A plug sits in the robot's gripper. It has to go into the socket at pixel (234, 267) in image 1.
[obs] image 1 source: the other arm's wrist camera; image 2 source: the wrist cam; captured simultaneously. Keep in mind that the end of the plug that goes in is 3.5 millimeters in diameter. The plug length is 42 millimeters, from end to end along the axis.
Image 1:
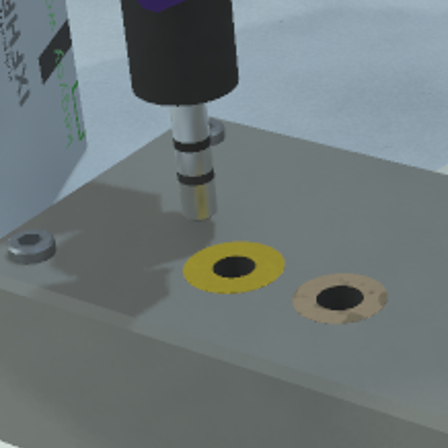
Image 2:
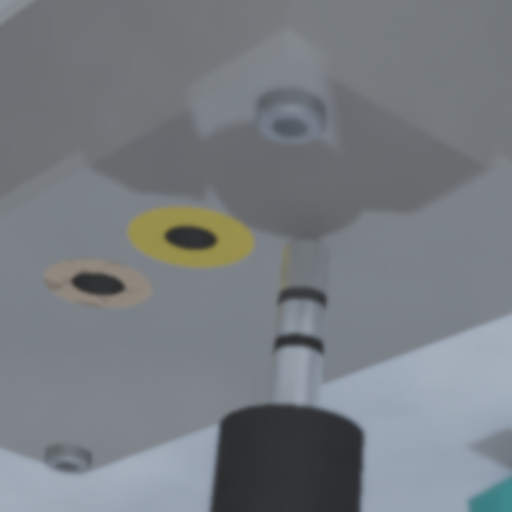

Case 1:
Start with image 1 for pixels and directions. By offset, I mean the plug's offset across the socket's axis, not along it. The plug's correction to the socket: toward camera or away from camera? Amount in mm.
Toward camera, 8.7 mm.
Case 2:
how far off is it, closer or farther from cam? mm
farther, 8.7 mm
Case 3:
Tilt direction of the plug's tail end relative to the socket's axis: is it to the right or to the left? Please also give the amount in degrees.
0.0°
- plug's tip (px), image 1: (200, 215)
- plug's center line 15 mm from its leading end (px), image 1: (184, 73)
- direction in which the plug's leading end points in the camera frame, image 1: [0.04, 0.83, 0.56]
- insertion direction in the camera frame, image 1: [0.04, 0.83, 0.56]
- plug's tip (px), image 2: (307, 244)
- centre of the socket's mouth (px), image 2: (190, 237)
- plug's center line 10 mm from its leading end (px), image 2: (296, 375)
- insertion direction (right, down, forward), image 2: [0.05, -0.78, 0.63]
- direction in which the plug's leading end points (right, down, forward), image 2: [0.05, -0.78, 0.63]
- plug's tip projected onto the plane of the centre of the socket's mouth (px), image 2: (308, 230)
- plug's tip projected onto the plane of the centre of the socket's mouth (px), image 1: (201, 225)
